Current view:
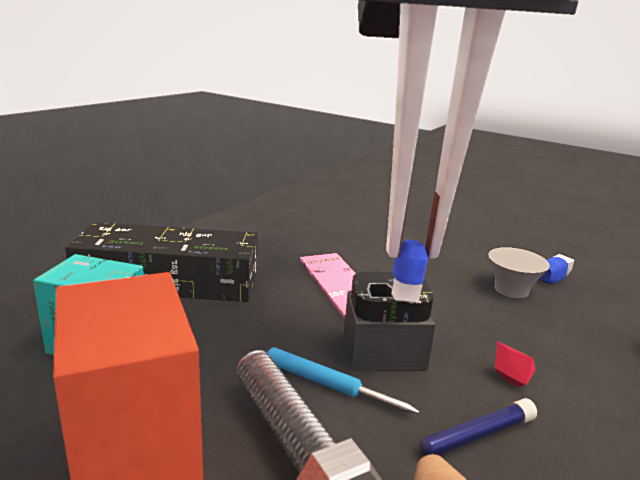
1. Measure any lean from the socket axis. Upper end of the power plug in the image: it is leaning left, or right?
right

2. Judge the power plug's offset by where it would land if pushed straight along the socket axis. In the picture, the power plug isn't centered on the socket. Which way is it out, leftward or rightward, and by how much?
Rightward, 12.5 mm

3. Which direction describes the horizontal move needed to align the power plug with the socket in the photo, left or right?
Left

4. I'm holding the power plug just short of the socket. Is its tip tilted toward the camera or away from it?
Toward the camera.

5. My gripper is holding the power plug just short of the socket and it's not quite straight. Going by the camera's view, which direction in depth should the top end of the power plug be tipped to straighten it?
Toward the camera

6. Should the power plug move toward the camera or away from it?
away
